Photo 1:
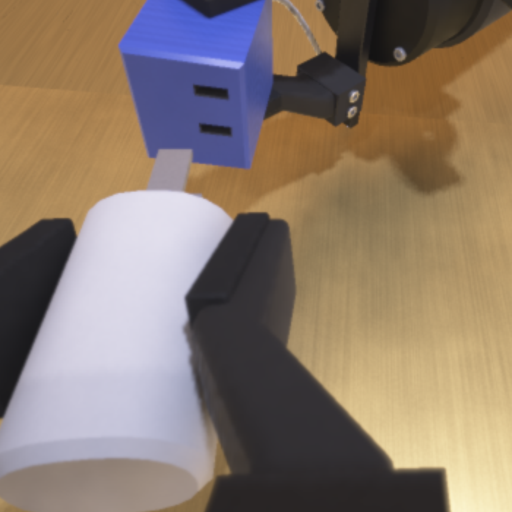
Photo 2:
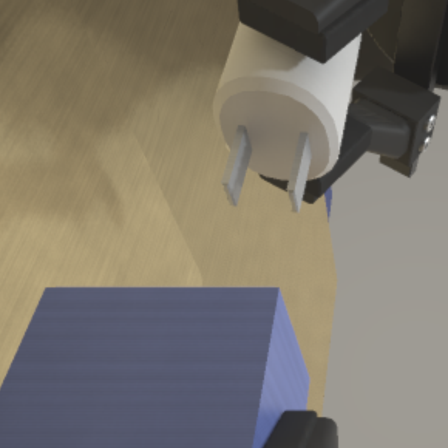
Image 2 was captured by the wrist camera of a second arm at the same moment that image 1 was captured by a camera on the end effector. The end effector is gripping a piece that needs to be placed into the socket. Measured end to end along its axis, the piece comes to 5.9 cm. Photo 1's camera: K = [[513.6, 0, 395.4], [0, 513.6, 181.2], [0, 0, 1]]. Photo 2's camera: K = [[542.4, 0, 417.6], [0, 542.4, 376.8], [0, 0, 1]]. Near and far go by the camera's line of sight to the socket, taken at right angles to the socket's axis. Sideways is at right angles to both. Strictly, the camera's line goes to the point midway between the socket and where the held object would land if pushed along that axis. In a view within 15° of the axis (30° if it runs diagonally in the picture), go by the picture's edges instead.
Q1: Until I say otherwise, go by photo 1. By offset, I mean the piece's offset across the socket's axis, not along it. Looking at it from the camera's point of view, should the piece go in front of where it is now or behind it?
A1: behind

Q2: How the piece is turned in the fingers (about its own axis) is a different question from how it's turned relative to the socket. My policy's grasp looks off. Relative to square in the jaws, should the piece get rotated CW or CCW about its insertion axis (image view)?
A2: CCW

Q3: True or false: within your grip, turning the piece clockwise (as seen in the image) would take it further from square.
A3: True

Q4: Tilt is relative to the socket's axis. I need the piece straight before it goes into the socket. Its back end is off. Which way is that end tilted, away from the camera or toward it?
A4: Toward the camera.

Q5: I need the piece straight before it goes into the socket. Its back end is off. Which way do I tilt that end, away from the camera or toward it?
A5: Away from the camera.

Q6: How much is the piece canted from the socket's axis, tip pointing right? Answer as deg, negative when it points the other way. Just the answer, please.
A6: -4

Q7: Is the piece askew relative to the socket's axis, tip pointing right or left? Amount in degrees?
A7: Left, 4°

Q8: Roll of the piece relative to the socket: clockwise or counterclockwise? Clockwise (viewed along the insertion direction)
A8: Counterclockwise

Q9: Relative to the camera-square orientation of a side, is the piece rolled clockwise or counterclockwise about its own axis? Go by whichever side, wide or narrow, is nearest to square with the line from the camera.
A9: Counterclockwise

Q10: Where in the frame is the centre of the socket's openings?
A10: (213, 111)

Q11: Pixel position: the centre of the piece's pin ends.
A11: (182, 174)

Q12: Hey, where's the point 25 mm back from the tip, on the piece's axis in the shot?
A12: (157, 271)

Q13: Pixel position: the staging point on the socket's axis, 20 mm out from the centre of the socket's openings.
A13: (192, 168)

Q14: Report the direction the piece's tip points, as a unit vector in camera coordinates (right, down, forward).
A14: [-0.12, -0.69, 0.71]

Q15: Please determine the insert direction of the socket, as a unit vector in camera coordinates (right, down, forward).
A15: [0.00, -0.74, 0.67]

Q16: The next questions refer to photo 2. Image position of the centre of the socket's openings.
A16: (199, 313)

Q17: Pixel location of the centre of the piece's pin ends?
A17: (260, 199)

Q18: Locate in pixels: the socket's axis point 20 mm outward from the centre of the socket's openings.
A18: (220, 229)

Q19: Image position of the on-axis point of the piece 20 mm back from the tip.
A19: (279, 126)

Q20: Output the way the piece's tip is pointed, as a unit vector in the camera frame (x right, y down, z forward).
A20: [-0.08, 0.91, -0.41]

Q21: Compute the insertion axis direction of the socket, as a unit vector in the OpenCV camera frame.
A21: [0.00, 0.86, -0.51]

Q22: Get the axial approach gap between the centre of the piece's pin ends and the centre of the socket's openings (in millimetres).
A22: 27.7 mm

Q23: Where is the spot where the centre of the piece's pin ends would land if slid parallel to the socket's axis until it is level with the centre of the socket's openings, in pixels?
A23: (236, 311)

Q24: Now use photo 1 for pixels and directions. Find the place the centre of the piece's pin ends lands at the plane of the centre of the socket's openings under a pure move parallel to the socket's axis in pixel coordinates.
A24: (213, 91)
